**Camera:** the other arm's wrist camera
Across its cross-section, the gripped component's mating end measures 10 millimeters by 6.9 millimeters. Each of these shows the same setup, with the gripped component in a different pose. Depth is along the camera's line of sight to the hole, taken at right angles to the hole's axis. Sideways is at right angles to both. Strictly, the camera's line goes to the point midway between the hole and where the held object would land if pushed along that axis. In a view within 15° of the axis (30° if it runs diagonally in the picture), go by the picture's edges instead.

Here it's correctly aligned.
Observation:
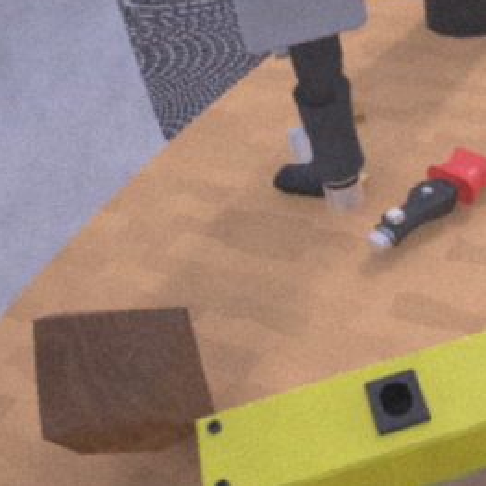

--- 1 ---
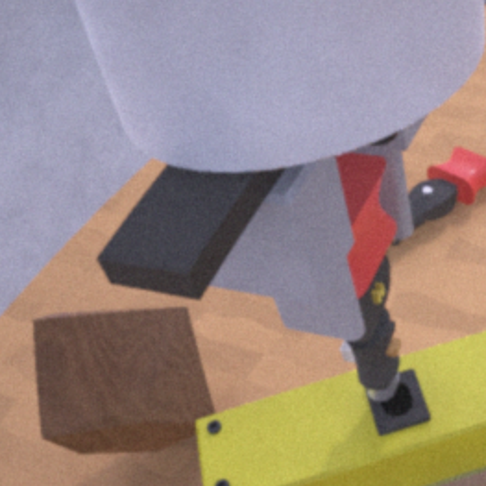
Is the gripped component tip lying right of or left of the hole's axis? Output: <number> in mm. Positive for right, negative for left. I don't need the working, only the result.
-2
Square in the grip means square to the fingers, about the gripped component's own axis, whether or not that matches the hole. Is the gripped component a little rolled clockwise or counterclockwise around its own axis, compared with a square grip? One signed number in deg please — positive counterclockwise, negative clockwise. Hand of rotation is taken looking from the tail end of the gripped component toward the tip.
0
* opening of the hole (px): (396, 398)
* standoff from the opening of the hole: 2 mm

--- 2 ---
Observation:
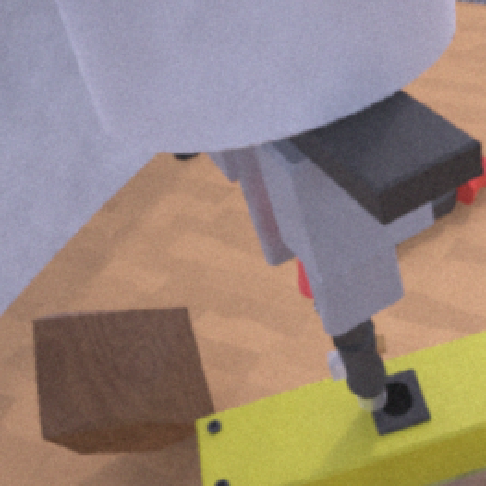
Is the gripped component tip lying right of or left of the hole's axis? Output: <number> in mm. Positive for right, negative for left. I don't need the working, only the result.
-5
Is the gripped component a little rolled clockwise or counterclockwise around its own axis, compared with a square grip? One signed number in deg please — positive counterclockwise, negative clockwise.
-25
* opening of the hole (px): (396, 398)
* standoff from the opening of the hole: 3 mm

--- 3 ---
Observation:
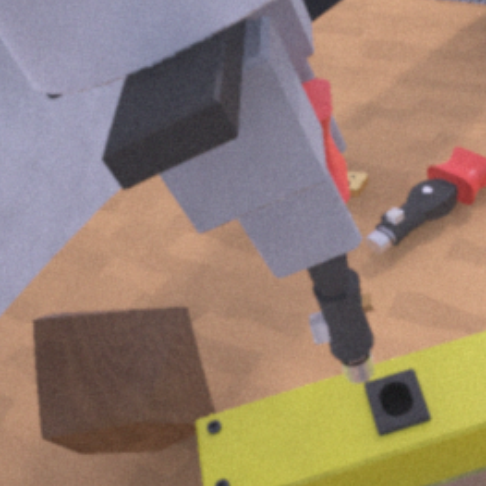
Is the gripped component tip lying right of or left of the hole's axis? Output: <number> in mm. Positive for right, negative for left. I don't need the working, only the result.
-6
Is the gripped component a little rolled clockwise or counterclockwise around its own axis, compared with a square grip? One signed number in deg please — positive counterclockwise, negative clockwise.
0
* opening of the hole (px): (396, 398)
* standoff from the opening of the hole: 20 mm

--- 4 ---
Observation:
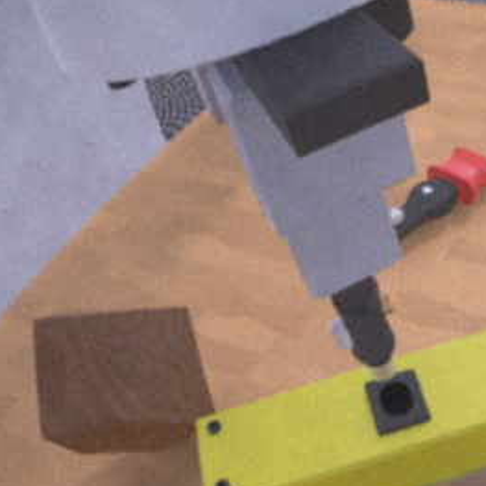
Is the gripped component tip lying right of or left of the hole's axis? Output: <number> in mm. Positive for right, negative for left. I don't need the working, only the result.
-1
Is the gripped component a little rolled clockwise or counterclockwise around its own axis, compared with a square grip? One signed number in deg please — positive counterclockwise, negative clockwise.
-11
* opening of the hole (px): (396, 398)
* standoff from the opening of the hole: 19 mm

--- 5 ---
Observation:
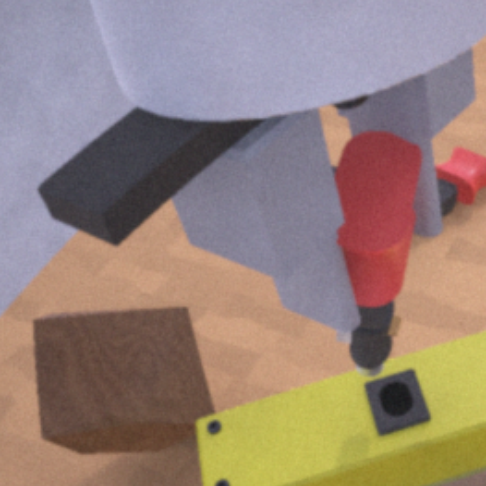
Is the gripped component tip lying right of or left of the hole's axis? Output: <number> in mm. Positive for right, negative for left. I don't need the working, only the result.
-3
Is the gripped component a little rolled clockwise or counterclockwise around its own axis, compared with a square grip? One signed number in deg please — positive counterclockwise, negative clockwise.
26
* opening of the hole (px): (396, 398)
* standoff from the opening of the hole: 12 mm

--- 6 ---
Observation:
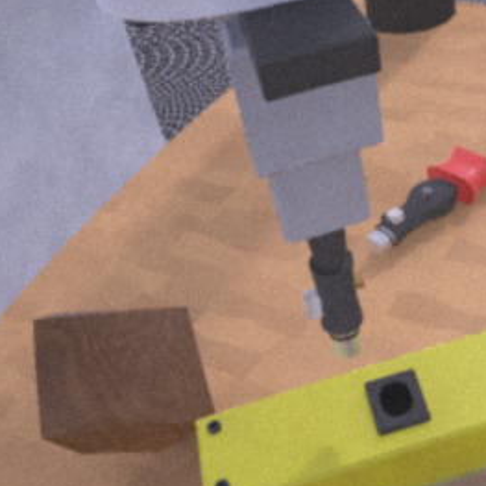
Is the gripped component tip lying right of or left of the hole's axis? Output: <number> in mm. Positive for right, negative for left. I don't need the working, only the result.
-8
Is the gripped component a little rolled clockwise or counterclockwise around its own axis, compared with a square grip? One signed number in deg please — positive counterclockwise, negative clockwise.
-7
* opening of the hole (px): (396, 398)
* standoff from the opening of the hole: 17 mm

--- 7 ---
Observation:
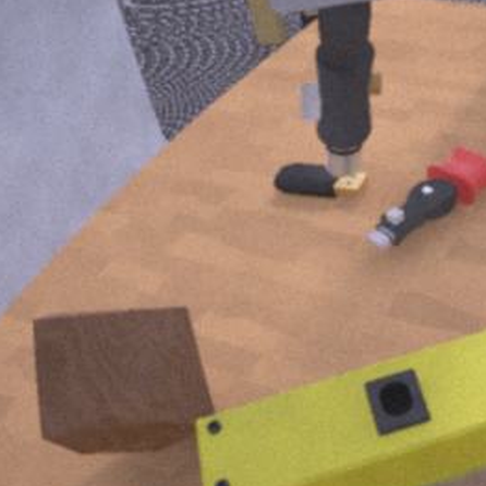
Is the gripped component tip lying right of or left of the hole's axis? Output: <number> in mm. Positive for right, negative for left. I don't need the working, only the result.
1
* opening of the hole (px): (396, 398)
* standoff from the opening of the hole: 70 mm
